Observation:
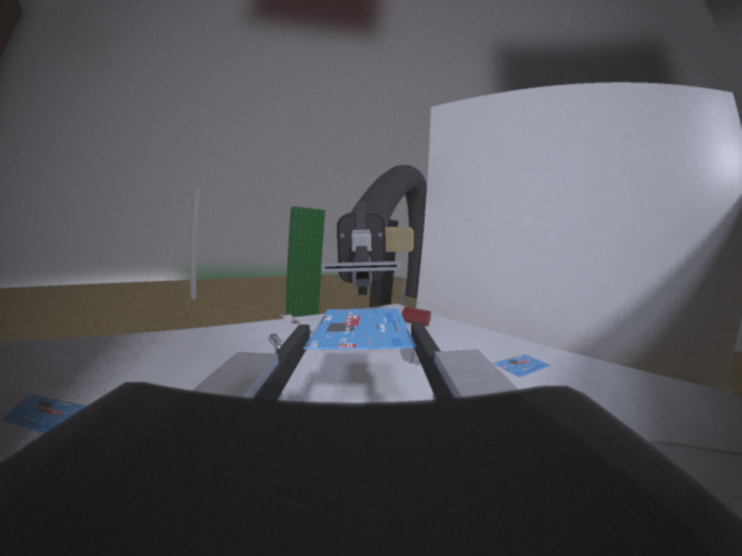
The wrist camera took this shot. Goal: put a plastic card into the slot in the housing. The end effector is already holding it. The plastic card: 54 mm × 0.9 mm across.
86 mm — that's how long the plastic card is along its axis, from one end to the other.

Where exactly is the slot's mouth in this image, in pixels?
(360, 266)
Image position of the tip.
(362, 309)
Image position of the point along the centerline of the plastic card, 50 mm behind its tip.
(361, 327)
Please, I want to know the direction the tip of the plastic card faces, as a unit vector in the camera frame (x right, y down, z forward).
[0.01, -0.11, 0.99]
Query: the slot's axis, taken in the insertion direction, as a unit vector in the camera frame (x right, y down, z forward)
[-0.02, -0.04, 1.00]
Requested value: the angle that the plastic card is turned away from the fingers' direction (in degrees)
0°
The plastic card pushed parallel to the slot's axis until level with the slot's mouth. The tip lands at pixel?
(362, 309)
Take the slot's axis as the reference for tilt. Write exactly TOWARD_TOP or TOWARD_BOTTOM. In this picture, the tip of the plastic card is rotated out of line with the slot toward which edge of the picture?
TOWARD_TOP
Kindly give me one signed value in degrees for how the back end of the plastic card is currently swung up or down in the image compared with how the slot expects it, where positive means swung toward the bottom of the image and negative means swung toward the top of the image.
+4°
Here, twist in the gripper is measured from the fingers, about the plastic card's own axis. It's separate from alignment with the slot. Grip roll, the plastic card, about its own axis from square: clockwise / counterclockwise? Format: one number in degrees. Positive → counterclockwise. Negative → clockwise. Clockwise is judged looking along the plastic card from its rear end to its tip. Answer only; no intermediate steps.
0
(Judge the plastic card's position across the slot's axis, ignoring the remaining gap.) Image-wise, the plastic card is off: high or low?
Low
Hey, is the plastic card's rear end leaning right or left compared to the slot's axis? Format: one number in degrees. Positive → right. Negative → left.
-1
